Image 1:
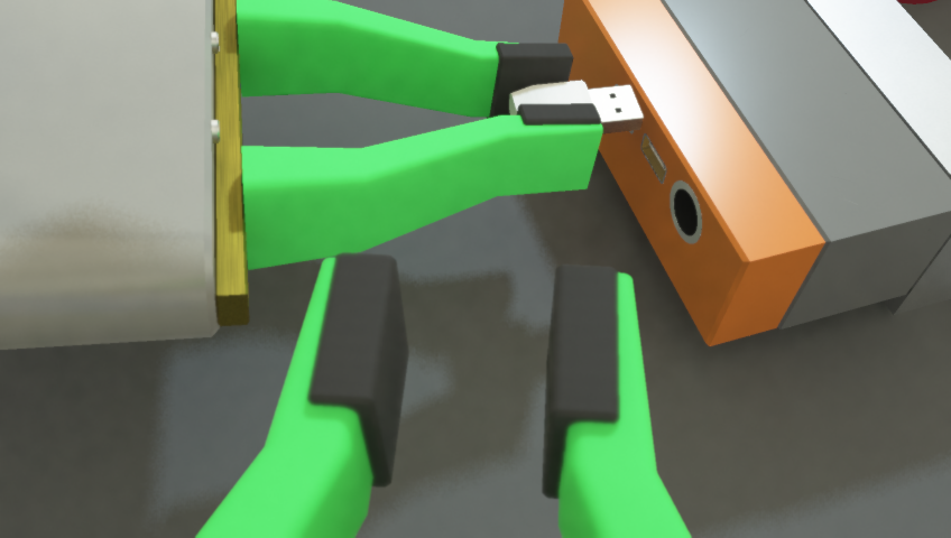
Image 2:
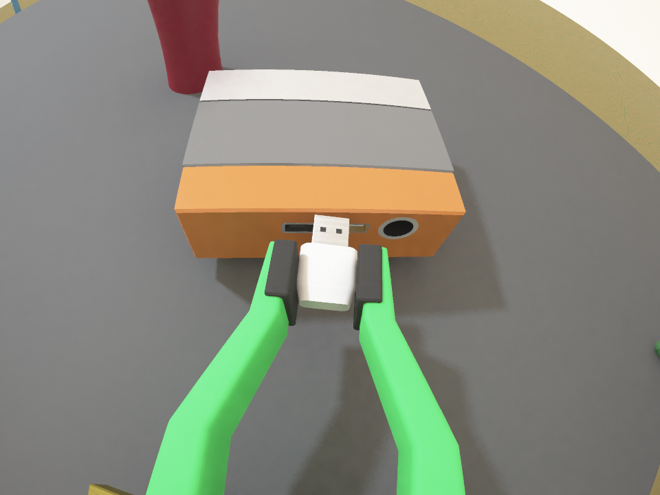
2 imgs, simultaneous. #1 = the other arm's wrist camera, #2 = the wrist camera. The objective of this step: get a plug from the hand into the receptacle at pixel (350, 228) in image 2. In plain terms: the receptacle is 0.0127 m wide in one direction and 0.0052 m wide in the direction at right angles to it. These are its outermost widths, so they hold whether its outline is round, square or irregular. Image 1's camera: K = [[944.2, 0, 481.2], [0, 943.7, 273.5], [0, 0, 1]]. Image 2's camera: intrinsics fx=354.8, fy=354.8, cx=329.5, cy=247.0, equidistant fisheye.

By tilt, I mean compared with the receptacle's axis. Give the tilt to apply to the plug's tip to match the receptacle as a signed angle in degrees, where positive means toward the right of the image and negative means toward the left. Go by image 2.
-8°
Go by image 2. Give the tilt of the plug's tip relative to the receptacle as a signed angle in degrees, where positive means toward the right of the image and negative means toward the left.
+8°
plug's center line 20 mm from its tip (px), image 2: (327, 272)
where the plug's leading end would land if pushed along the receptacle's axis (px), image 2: (330, 211)
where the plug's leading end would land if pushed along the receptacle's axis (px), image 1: (647, 104)
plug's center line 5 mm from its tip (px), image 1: (616, 109)
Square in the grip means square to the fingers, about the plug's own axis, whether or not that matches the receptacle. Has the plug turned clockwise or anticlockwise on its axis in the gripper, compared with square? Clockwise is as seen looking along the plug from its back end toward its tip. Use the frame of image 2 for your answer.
clockwise
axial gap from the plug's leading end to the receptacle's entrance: 3 mm
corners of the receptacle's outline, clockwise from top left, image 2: (335, 224), (368, 224), (365, 231), (333, 231)
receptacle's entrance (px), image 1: (653, 158)
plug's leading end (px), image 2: (331, 219)
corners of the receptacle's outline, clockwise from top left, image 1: (645, 134), (666, 169), (661, 182), (641, 148)
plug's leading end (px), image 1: (635, 107)
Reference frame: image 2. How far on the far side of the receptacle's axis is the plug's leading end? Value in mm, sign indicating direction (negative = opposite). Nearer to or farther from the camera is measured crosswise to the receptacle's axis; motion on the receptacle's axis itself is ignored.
-12
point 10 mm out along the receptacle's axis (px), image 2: (353, 251)
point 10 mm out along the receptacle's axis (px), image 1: (618, 166)
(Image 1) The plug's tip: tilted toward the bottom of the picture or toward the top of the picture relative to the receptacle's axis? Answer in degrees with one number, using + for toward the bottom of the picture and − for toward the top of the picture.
6
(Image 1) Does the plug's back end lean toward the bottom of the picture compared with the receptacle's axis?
no
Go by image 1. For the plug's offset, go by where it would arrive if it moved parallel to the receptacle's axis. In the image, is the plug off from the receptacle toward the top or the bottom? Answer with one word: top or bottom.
top
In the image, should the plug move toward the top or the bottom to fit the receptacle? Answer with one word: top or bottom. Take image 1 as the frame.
bottom
